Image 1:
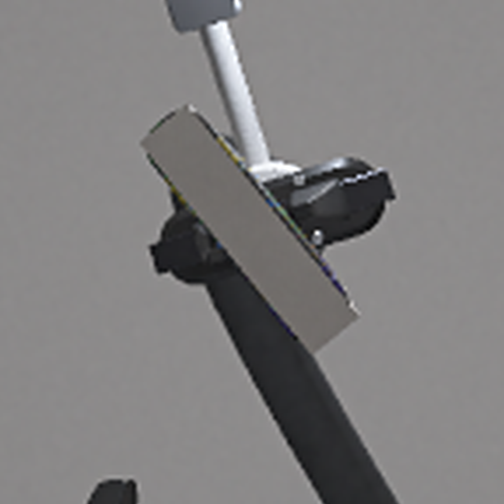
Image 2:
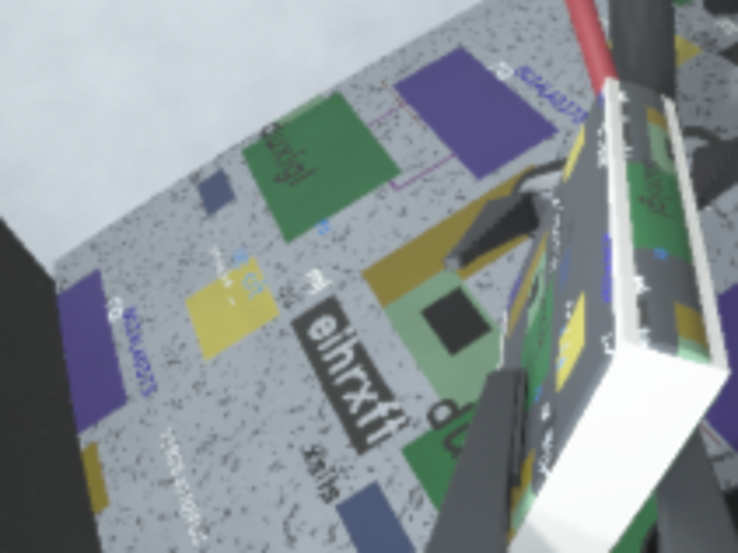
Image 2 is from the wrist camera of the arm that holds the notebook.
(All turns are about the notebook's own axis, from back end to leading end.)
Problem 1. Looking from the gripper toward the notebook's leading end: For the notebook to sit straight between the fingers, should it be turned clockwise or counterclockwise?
counterclockwise
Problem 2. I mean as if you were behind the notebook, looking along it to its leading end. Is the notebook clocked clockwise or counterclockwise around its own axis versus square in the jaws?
clockwise
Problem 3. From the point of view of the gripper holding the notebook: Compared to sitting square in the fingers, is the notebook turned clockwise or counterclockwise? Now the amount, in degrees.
21 degrees clockwise
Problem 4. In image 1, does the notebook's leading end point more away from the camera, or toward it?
toward
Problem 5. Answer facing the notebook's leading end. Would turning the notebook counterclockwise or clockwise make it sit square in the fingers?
clockwise
